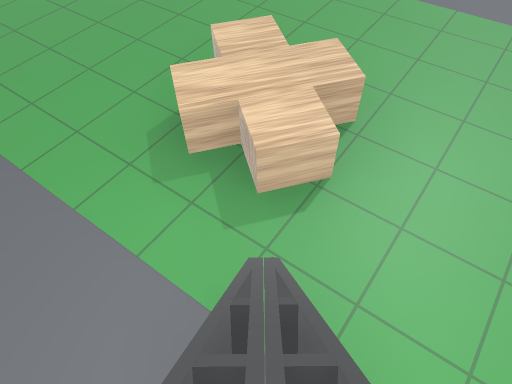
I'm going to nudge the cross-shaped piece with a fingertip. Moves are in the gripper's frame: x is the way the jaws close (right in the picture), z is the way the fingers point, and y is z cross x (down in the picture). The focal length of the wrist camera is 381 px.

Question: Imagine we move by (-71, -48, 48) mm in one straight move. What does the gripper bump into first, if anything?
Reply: Nothing

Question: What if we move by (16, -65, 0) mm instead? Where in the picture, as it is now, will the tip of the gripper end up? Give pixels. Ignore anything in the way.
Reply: (323, 44)

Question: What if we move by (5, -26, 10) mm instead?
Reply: (278, 185)

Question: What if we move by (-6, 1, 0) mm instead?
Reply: (243, 283)
